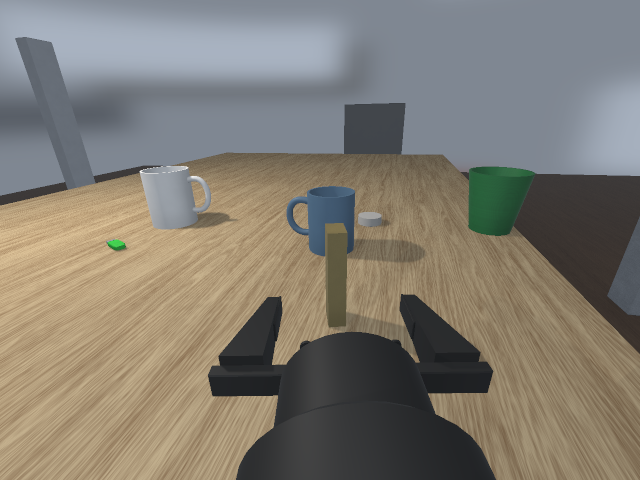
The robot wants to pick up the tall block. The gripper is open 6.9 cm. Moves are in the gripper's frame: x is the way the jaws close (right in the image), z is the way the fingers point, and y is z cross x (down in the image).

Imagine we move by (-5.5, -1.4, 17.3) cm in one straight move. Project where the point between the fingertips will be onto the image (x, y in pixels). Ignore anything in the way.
(281, 201)

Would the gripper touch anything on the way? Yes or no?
Yes

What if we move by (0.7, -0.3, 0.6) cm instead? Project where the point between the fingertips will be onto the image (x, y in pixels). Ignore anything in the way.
(352, 292)

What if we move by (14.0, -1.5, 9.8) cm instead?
(496, 219)

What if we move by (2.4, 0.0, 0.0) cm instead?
(382, 302)

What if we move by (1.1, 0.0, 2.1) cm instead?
(355, 283)

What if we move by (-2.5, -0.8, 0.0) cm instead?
(298, 292)

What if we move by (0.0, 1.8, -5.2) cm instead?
(348, 404)

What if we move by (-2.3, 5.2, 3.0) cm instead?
(307, 338)
